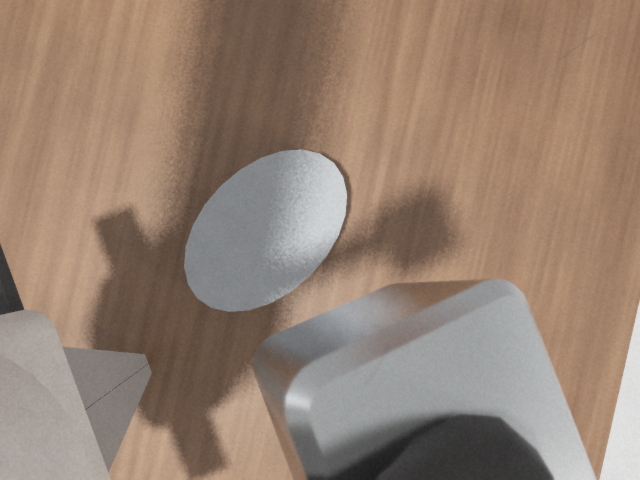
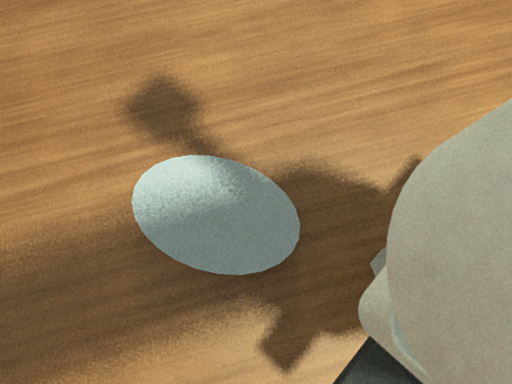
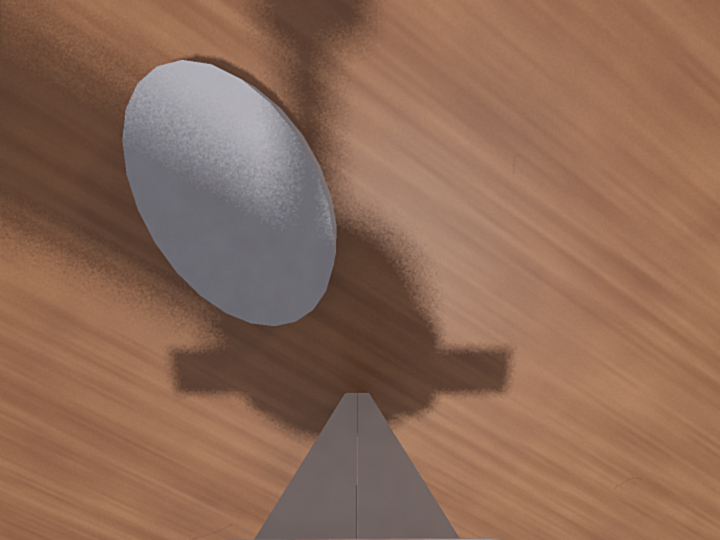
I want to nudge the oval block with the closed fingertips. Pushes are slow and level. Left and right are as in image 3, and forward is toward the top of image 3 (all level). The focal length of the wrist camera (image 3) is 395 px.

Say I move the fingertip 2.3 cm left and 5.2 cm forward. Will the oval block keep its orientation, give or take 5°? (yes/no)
yes
